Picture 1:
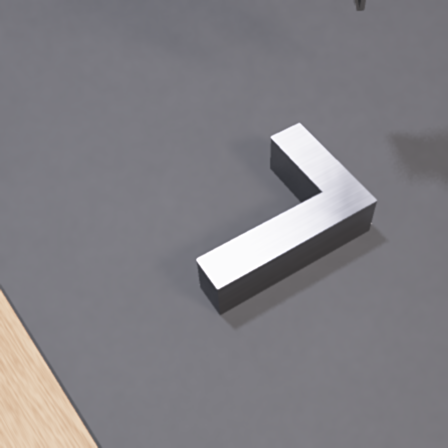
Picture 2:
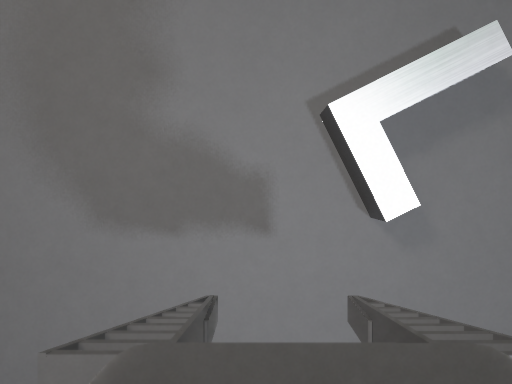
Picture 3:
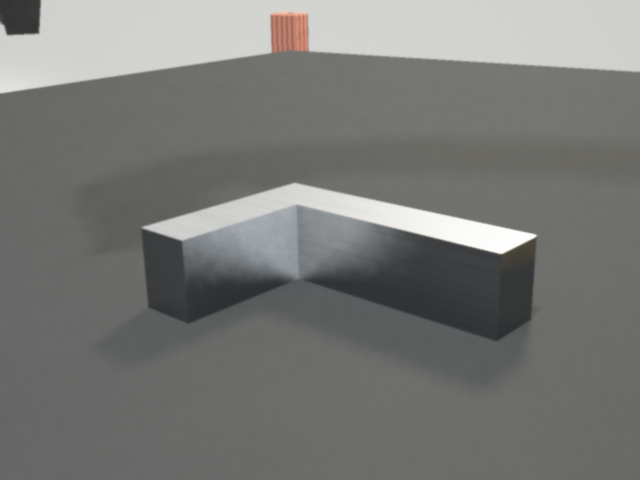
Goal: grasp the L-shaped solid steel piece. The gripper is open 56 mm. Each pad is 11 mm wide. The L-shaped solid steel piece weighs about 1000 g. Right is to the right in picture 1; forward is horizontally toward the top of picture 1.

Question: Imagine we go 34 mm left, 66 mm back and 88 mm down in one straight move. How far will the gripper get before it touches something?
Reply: About 90 mm
